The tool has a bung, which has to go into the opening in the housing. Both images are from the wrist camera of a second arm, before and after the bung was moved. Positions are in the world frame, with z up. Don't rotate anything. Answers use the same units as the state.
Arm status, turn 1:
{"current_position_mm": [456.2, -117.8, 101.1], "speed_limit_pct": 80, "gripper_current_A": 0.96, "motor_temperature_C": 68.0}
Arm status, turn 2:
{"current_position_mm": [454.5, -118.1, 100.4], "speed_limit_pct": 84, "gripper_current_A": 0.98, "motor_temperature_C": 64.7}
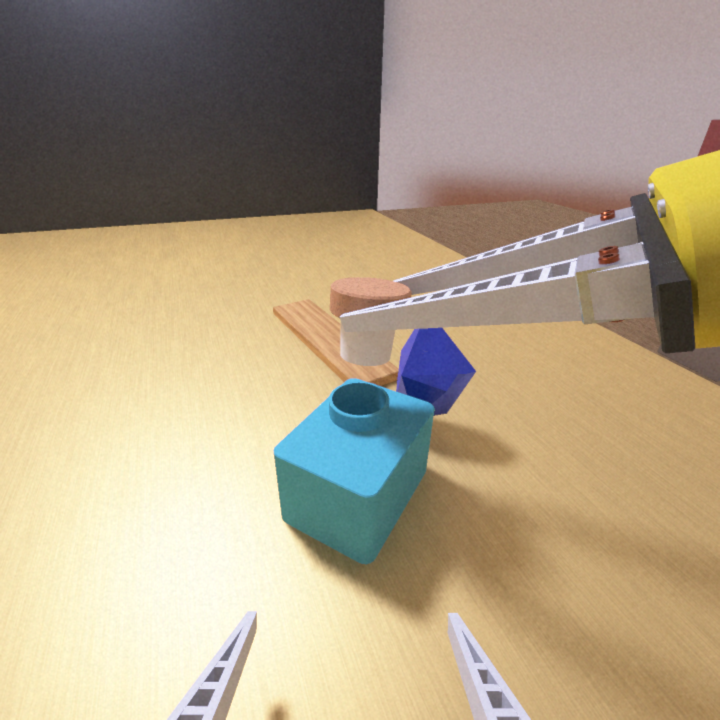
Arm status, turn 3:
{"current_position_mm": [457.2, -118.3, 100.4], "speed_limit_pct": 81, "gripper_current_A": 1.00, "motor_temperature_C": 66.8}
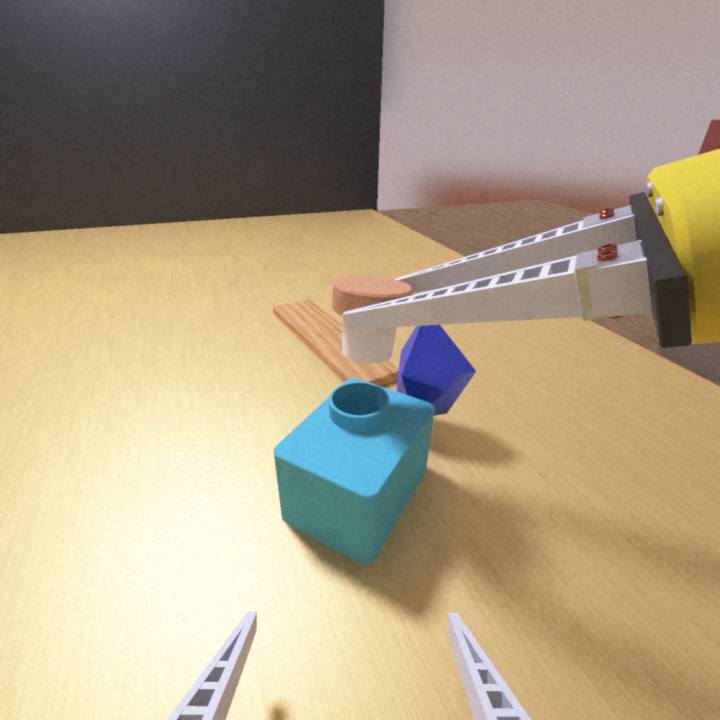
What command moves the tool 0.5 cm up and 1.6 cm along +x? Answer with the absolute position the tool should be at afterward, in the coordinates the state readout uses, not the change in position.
[473.2, -118.3, 105.4]
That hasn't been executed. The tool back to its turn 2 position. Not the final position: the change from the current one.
[-2.7, 0.2, 0.0]
